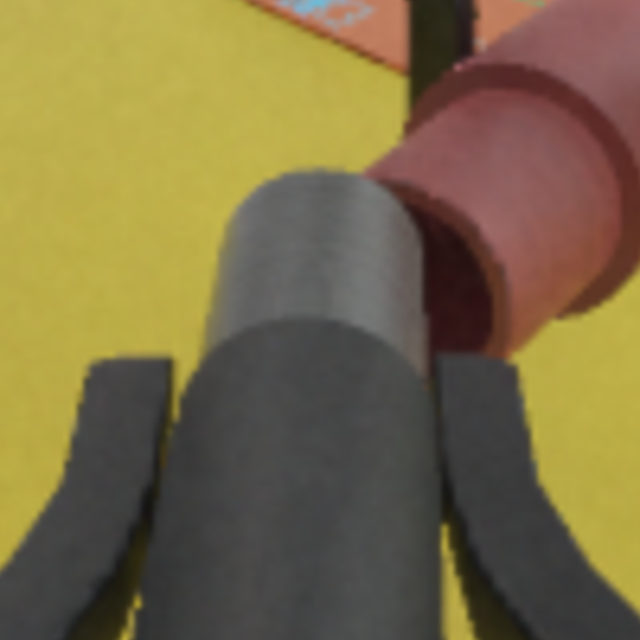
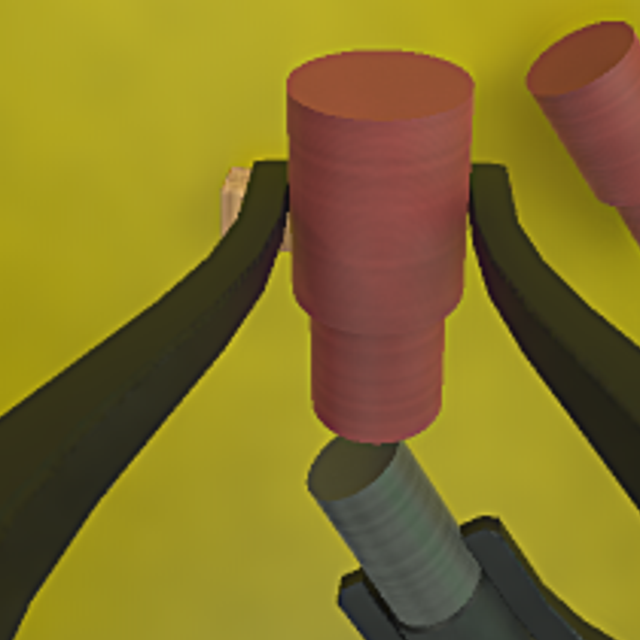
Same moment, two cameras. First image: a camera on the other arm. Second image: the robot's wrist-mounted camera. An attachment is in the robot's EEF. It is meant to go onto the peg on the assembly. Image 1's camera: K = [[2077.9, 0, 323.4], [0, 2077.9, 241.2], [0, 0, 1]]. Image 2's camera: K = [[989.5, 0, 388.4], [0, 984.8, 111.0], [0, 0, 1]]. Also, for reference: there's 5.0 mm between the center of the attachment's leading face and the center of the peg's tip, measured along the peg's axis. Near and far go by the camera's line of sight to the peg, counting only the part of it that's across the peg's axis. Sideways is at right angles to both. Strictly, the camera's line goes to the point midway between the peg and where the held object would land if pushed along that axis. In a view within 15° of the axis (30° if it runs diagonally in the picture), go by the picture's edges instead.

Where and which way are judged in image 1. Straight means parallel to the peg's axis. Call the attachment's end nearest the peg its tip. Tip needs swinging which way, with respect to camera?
Toward the camera.
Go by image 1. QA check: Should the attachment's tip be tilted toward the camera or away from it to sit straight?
The tip should be tilted 4.5° toward the camera.
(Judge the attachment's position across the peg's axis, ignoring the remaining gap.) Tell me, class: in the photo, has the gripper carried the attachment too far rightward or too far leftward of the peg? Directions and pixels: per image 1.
It has carried it too far rightward.
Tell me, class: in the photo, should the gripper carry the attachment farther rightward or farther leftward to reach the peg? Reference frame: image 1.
It should carry it farther leftward.
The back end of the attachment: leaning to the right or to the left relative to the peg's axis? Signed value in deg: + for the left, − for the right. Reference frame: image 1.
-29.0
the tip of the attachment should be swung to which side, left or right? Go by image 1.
right
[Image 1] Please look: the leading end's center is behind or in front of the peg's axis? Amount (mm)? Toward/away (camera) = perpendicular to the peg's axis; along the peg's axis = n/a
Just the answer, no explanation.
behind, 4.6 mm
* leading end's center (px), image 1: [403, 292]
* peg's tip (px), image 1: [320, 262]
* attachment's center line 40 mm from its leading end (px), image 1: [602, 123]
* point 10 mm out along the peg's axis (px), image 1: [324, 214]
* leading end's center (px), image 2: [376, 399]
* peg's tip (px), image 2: [352, 458]
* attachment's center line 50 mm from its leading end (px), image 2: [380, 106]
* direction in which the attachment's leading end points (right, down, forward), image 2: [-0.01, 0.91, 0.40]
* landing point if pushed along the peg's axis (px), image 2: [391, 422]
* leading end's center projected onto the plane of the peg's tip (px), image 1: [403, 318]
